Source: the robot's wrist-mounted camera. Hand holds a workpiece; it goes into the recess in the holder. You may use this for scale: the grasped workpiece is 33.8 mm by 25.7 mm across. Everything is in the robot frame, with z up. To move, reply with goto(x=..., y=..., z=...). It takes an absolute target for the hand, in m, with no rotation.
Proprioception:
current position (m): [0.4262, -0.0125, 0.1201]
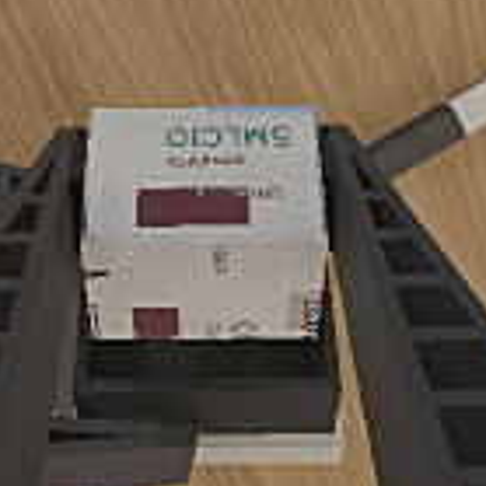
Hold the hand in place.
goto(x=0.4262, y=-0.0125, z=0.1201)
